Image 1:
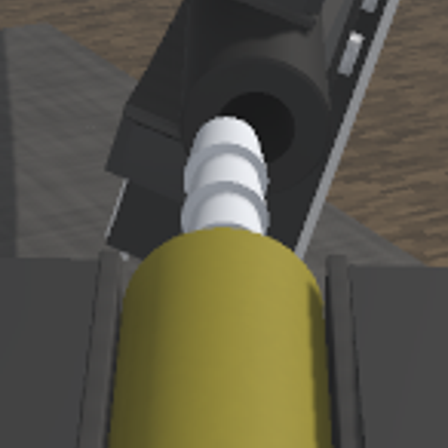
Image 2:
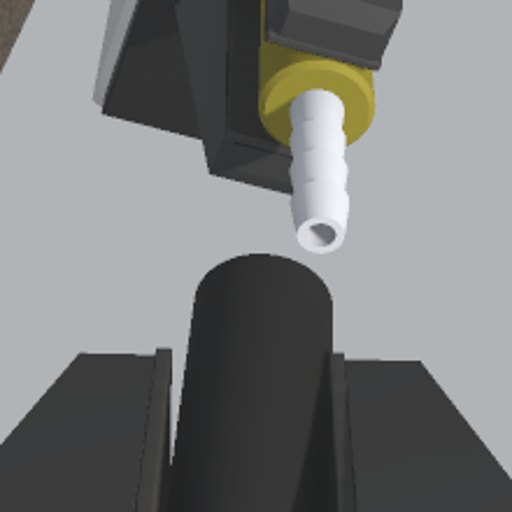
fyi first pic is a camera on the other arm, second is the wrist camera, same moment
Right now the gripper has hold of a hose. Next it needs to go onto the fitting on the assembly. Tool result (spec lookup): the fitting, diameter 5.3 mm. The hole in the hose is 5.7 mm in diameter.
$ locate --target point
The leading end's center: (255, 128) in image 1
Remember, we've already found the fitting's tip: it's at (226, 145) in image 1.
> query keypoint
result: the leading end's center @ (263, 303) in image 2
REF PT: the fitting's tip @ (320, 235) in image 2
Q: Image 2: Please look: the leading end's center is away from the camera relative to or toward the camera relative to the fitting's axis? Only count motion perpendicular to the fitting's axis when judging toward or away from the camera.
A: toward
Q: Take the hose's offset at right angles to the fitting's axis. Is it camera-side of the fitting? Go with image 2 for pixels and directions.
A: Yes.
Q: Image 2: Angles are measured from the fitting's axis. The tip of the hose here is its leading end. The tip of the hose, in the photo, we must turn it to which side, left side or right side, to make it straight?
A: left
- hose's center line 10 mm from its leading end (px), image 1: (254, 63)
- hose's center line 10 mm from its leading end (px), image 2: (255, 407)
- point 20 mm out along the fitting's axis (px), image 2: (326, 429)
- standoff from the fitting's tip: 11 mm
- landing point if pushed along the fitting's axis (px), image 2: (265, 202)
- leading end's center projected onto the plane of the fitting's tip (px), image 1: (256, 223)
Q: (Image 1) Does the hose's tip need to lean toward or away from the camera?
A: It needs to lean away from the camera.
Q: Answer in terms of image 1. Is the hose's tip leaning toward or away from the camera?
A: It's leaning toward the camera.
